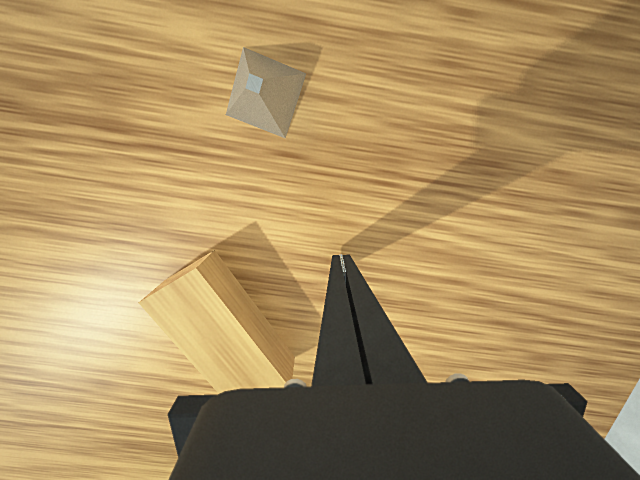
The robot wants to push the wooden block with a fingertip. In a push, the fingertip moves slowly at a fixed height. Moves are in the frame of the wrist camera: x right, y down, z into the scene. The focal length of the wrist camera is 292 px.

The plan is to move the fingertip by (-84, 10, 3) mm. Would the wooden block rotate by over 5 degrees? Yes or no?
Yes

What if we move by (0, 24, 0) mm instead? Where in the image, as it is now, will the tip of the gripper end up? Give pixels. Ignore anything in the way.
(341, 304)

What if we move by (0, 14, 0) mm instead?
(341, 285)

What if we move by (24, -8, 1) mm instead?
(381, 248)

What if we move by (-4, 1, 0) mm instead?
(334, 263)
